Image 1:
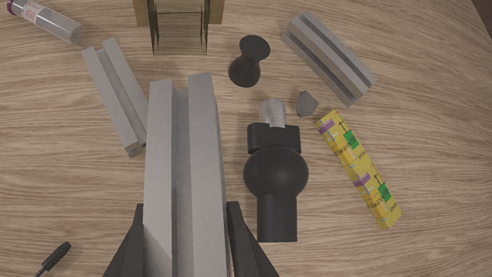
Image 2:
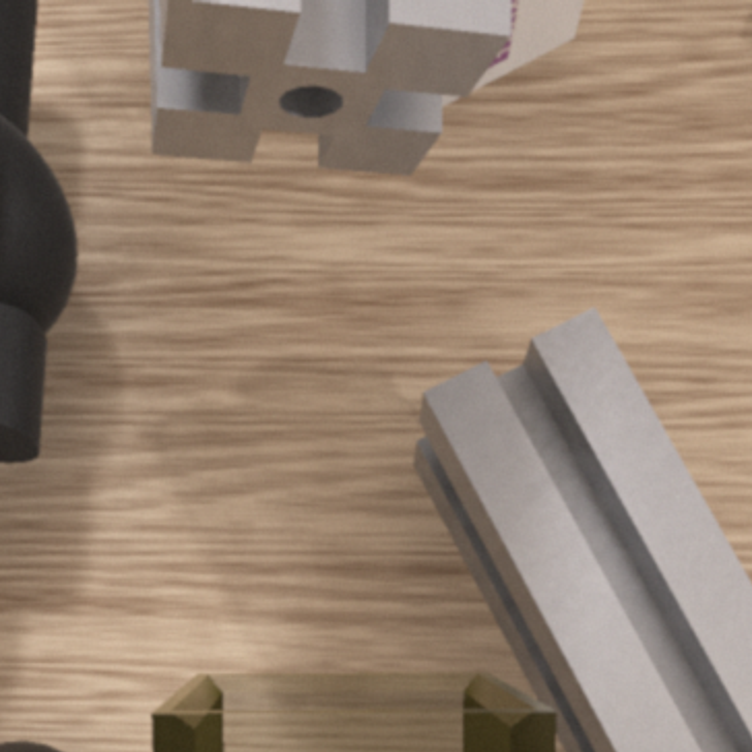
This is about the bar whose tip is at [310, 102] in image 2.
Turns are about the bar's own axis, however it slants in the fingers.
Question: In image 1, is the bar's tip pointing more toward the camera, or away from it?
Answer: Away
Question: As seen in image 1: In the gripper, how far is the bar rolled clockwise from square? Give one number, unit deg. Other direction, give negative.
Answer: -11
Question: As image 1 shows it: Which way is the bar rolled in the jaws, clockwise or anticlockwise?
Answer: Anticlockwise
